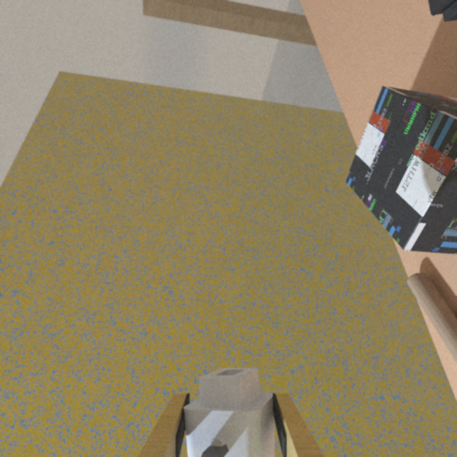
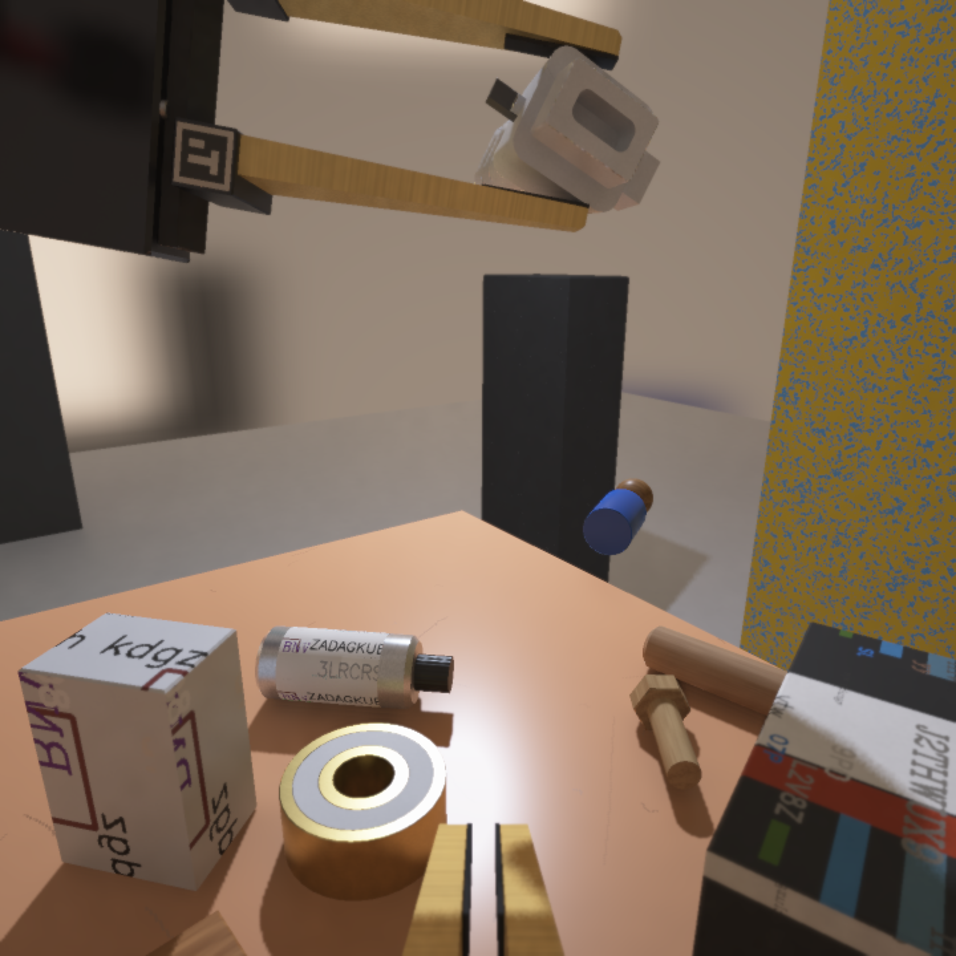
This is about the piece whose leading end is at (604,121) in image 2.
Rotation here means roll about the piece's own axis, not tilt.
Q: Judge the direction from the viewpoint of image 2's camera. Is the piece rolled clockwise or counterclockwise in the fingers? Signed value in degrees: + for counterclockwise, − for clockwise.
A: -18

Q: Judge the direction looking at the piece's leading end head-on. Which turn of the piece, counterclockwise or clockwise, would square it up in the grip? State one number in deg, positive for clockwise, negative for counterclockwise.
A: -18

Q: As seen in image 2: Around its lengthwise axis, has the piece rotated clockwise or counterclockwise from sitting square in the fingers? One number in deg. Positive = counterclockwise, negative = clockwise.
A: -18

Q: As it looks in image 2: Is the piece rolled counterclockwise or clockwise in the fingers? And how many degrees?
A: Clockwise, 18°
